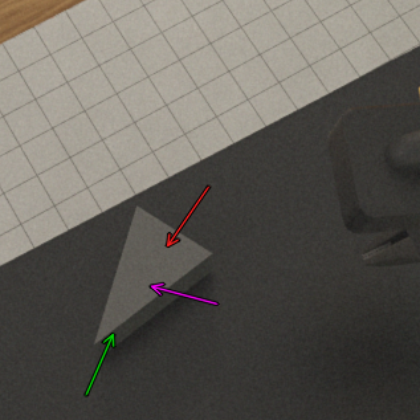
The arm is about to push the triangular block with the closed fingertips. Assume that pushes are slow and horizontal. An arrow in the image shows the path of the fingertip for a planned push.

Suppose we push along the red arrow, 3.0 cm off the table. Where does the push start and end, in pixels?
From (208, 187) to (167, 245)

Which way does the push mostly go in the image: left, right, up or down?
down

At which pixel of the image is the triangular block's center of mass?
(149, 275)

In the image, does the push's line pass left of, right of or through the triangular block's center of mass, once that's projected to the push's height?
Through it

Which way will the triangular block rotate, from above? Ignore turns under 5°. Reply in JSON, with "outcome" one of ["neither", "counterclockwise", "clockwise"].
{"outcome": "neither"}
